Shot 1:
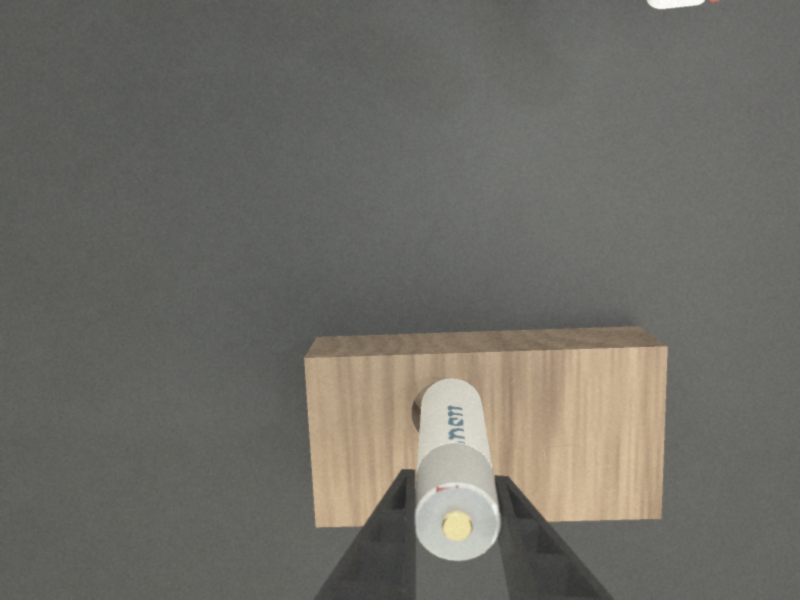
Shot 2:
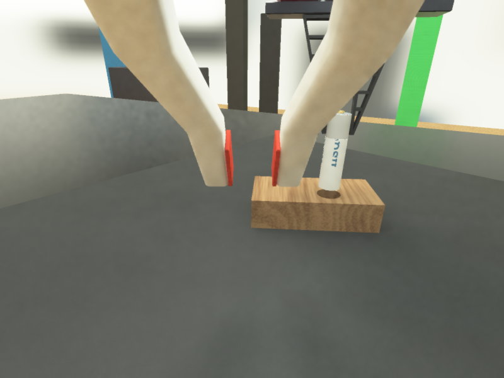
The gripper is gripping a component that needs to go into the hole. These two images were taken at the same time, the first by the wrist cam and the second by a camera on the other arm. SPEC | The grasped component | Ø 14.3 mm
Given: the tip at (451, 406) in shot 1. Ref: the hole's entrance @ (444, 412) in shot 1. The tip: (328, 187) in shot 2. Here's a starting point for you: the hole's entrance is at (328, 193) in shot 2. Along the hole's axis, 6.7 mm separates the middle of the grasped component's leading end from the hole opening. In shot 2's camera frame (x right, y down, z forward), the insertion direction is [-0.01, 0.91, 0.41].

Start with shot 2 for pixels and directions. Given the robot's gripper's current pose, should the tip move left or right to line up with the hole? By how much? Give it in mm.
right, 0.5 mm

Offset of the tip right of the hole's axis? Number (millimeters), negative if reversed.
-0.5

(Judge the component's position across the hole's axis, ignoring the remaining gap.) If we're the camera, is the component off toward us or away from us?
toward us

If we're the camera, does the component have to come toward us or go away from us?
away from us

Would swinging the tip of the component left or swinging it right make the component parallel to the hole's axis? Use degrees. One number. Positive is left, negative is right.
-2

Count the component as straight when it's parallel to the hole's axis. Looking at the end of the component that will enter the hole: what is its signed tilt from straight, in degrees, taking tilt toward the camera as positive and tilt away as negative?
3°
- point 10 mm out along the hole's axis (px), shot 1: (446, 428)
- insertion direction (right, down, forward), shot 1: [0.02, -0.19, 0.98]
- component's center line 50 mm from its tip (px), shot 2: (340, 112)
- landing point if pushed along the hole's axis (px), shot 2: (327, 196)
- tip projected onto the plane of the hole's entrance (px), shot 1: (450, 397)

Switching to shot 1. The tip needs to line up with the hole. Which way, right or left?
left

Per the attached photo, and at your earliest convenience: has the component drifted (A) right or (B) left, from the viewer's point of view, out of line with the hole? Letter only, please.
A
